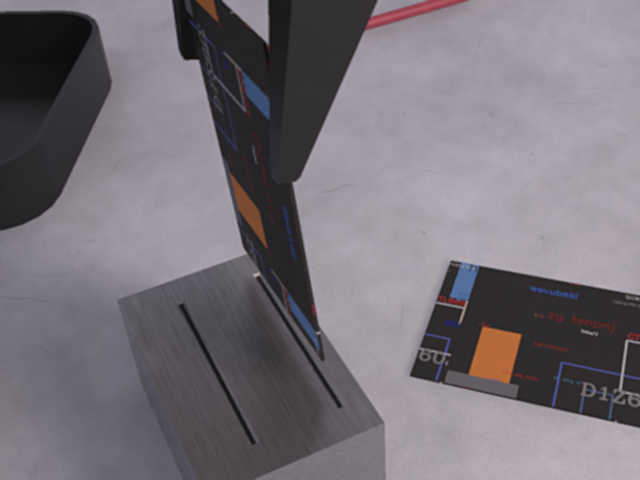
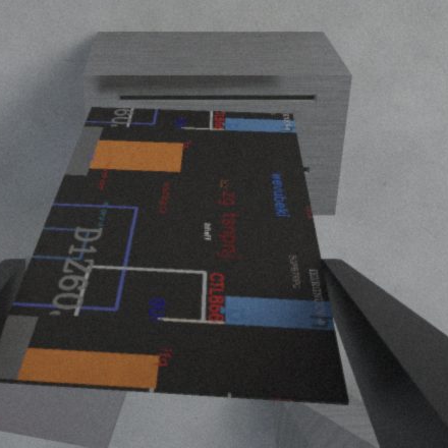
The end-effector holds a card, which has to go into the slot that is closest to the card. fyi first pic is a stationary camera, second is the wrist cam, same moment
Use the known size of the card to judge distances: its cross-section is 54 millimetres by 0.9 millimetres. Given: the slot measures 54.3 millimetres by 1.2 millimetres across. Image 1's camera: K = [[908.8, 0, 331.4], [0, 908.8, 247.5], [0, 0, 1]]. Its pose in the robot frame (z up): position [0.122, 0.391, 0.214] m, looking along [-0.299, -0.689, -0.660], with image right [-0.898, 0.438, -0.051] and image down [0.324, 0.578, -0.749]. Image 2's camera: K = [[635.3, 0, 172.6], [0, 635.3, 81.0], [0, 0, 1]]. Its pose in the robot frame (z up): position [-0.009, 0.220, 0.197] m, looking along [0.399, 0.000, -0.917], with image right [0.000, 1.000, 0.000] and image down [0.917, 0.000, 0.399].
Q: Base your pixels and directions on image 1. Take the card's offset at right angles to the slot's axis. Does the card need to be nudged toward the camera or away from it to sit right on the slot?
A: Toward it
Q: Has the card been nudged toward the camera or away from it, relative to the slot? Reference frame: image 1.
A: Away from it
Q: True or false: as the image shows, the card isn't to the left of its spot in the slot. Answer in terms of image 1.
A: False
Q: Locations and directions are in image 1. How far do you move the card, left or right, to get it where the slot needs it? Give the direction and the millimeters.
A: 2.8 mm right
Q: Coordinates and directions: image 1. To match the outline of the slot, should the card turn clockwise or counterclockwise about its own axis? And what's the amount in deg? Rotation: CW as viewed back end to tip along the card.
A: 0.0°
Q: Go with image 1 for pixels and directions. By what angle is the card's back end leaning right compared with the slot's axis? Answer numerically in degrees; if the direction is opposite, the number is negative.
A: -3.8
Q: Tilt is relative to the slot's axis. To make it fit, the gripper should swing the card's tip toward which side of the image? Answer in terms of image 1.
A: Left
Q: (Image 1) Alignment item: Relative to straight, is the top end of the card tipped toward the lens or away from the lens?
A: The top end is tipped 3.2° away from the lens.
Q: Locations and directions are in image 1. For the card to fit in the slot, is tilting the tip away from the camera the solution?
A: Yes
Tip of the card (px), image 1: (280, 299)
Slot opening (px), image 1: (295, 335)
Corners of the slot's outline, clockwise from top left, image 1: (256, 277), (260, 276), (341, 402), (336, 403)
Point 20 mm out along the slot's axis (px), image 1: (289, 281)
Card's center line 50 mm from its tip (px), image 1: (247, 142)
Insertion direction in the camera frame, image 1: [0.05, 0.75, 0.66]
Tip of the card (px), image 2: (191, 111)
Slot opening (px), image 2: (216, 98)
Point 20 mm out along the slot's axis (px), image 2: (222, 132)
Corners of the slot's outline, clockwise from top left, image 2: (123, 96), (310, 96), (310, 100), (123, 100)
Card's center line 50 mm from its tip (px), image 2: (178, 232)
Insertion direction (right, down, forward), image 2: [0.00, -0.40, 0.92]
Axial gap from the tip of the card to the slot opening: 7.2 mm
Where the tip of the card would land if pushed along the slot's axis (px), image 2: (190, 99)
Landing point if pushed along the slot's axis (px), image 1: (283, 318)
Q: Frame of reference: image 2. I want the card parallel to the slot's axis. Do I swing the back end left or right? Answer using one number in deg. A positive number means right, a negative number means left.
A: 4.5
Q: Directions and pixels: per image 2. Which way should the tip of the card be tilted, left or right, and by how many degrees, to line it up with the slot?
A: Left, 4.5 degrees
